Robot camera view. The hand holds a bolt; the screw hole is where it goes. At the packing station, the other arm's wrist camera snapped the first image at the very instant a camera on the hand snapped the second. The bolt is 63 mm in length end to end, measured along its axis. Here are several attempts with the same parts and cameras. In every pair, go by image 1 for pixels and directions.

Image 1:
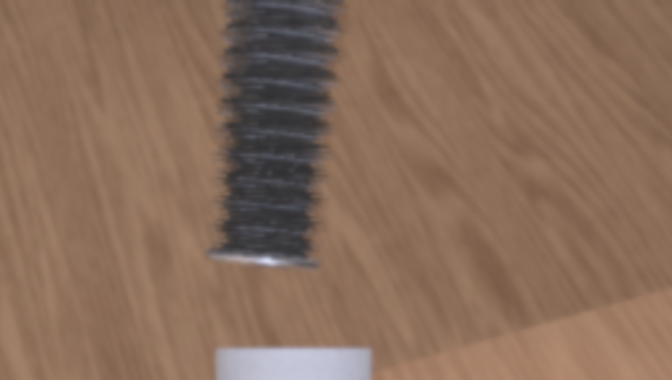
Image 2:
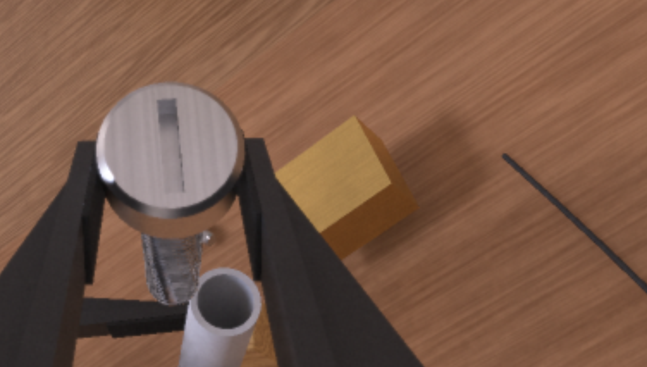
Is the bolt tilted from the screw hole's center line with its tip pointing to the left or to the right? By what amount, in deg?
5° left

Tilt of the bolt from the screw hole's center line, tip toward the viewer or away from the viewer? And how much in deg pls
3° away
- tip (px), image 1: (263, 266)
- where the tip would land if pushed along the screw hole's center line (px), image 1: (264, 348)
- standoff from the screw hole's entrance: 6 mm

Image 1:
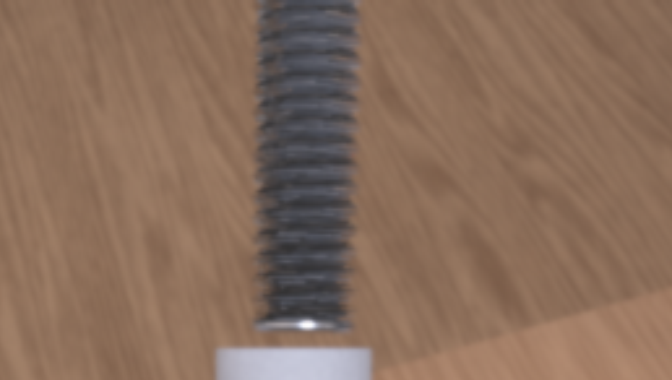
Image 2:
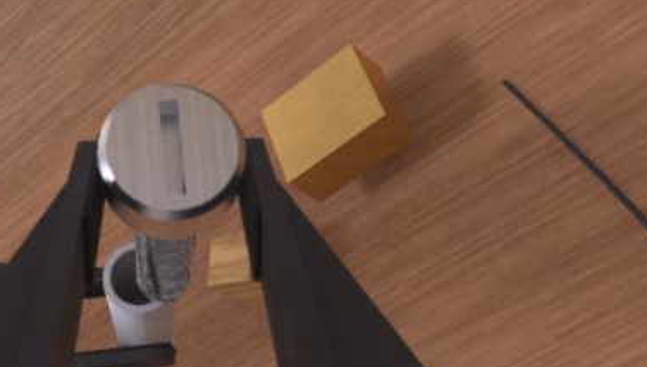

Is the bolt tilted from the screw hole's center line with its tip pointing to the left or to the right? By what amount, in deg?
1° left

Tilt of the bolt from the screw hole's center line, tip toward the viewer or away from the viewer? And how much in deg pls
2° toward
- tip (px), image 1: (303, 332)
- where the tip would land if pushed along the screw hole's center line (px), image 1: (303, 348)
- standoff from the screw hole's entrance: 1 mm
